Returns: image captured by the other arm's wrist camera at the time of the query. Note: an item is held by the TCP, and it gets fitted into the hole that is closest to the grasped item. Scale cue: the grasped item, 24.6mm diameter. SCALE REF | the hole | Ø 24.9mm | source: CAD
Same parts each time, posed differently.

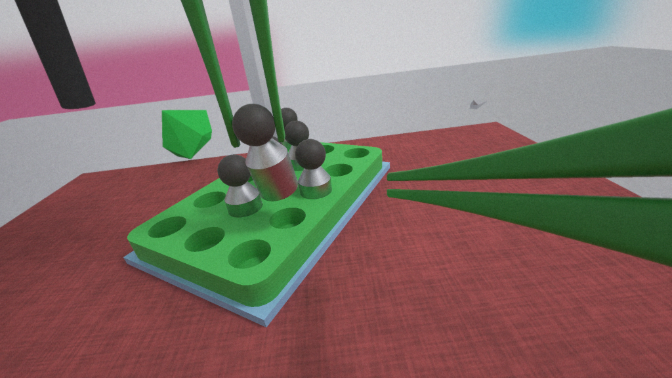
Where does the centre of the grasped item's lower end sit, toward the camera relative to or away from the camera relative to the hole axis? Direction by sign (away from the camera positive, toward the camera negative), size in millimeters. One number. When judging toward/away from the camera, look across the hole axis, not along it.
-4
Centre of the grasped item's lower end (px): [279, 188]
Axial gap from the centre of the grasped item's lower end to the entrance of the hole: 25 mm

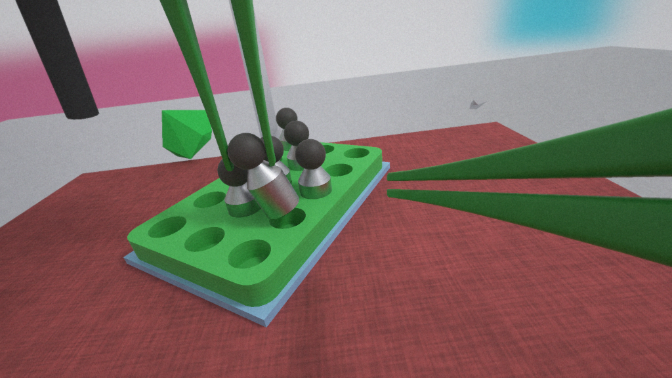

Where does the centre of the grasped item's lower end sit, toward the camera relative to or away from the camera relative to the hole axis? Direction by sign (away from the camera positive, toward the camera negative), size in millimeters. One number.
2
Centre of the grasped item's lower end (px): [283, 207]
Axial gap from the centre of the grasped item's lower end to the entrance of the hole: 8 mm
